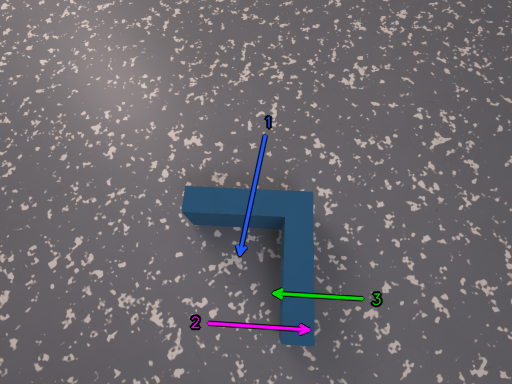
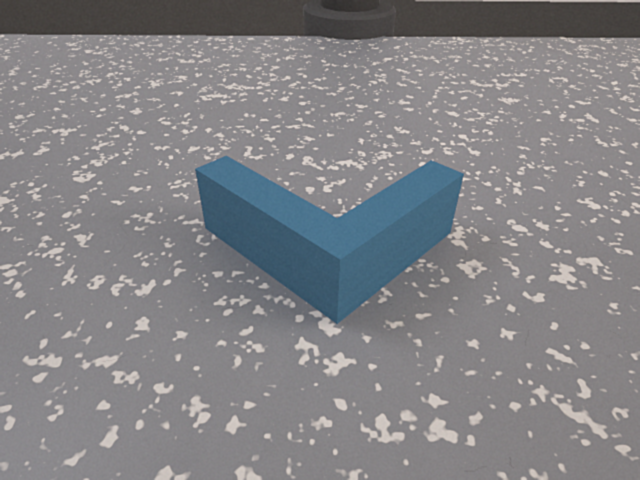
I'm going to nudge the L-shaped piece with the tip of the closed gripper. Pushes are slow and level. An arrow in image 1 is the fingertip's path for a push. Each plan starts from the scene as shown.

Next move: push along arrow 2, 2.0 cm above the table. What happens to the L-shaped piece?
It slides, and turns counterclockwise by about 20° (seen from above).

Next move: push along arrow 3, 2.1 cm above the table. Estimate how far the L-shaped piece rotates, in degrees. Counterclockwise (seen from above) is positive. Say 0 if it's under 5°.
-25
